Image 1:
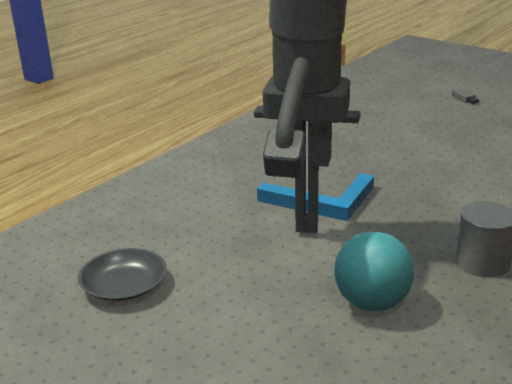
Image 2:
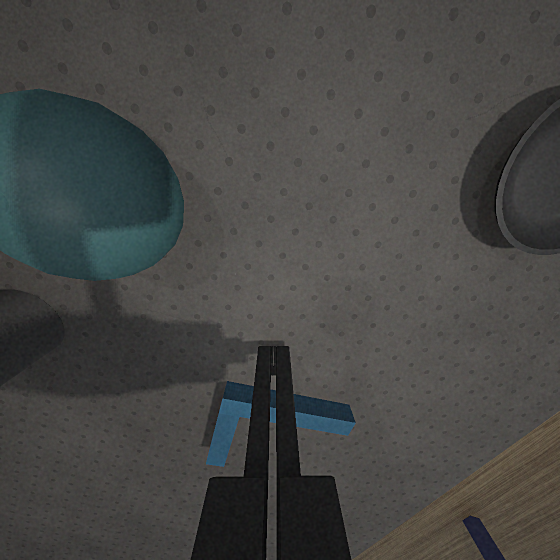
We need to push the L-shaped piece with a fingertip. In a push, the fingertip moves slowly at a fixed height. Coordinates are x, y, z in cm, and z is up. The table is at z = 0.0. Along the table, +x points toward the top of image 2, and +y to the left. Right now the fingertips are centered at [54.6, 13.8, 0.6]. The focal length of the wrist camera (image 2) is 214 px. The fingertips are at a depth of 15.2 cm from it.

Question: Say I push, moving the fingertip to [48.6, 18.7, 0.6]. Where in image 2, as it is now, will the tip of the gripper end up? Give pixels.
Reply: [214, 411]

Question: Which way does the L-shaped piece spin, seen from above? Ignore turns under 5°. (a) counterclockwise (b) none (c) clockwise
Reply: a

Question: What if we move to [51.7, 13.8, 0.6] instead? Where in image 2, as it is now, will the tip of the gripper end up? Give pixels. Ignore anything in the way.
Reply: [274, 382]

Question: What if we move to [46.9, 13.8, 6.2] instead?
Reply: [274, 519]
